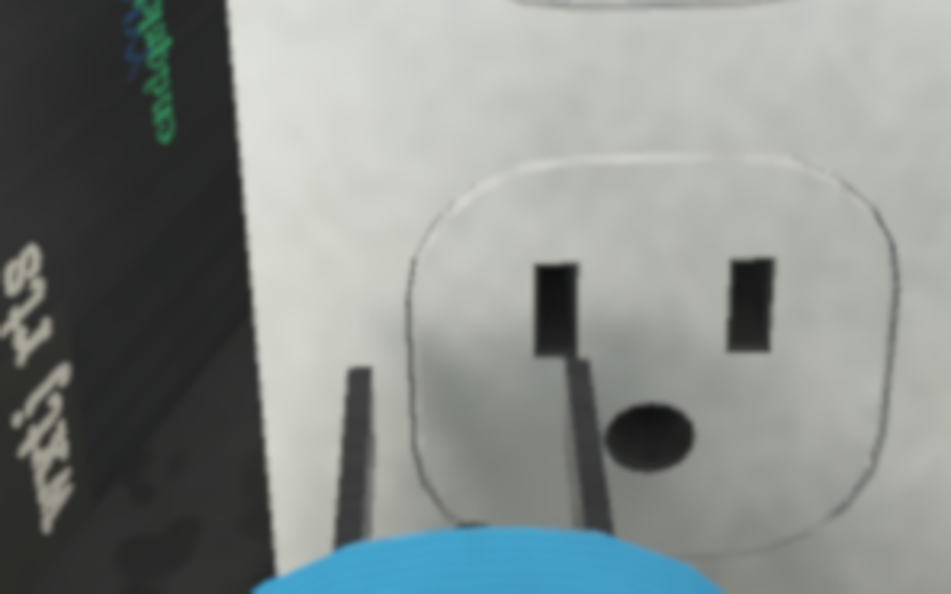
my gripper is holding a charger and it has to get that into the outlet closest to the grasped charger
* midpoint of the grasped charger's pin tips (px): [470, 469]
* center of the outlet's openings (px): [651, 370]
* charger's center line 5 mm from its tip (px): [472, 546]
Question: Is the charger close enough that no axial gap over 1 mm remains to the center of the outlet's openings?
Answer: no
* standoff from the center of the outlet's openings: 8 mm
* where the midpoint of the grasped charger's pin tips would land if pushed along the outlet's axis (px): [469, 361]
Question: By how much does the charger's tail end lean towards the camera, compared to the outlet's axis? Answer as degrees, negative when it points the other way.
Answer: 2.2
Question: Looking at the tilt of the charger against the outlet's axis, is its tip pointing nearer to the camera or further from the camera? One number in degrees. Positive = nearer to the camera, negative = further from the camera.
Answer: -2.2
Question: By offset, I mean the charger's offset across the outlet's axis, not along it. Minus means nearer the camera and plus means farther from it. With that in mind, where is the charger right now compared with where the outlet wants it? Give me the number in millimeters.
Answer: -2 mm
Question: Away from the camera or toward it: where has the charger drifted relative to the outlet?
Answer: Toward it
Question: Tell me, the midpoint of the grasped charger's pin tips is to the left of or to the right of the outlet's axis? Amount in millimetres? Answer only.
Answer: left, 12 mm
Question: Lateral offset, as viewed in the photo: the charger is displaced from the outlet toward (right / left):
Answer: Left
